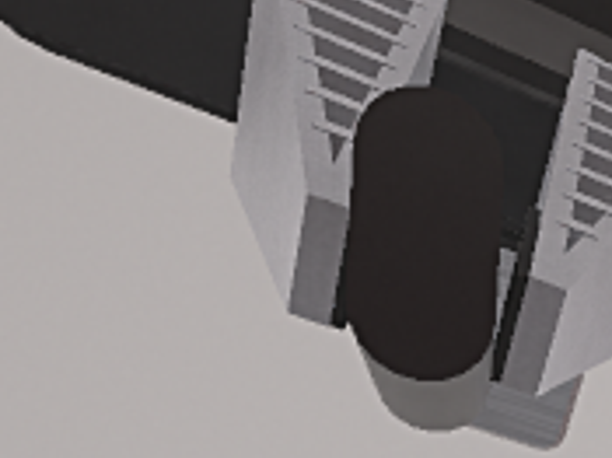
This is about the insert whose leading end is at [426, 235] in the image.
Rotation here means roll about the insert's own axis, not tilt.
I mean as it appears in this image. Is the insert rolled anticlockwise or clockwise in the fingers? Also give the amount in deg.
anticlockwise, 11°
